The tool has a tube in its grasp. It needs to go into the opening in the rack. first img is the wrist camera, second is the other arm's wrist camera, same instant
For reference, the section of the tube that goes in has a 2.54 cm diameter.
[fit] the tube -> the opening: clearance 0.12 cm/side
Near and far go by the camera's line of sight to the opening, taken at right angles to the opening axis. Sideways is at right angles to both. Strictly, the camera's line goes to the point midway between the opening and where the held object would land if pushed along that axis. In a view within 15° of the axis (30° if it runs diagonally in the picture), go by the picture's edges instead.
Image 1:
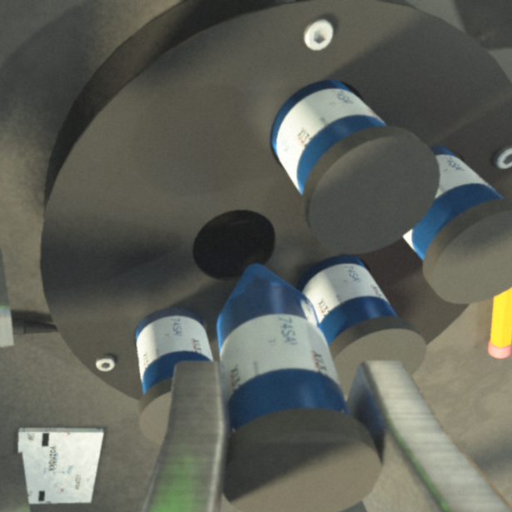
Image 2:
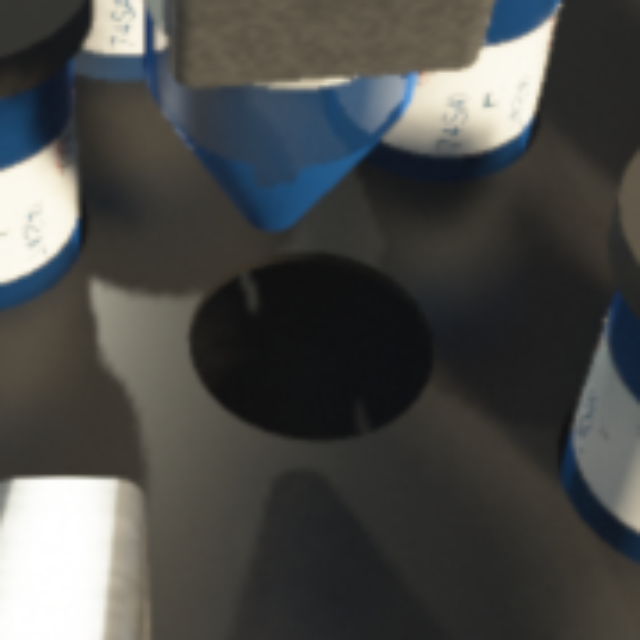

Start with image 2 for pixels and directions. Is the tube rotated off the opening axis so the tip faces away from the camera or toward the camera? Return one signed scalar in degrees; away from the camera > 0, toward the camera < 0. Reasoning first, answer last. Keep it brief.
Tip at [270, 206]
10 mm back along its center line: [275, 145]
If it were straight, that would be at [277, 135]
The difference has a component of 9.5 px toward the camera
At about 7.08 px/mm, that's 9.5 / 7.08 = 1.3 mm
Its tail end leans asin(1.3 / 10) = 7° that way, so its tip points away from the camera
Answer: 7
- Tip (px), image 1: [255, 272]
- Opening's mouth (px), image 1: [234, 246]
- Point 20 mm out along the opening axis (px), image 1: [249, 285]
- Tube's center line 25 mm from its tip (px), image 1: [267, 330]
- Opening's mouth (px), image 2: [311, 342]
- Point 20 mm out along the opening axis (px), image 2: [326, 218]
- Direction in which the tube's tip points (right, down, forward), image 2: [-0.02, 0.53, 0.85]
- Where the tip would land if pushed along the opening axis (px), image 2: [259, 339]
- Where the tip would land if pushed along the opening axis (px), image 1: [238, 231]

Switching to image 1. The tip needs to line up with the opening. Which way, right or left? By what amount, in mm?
Left, 2.9 mm
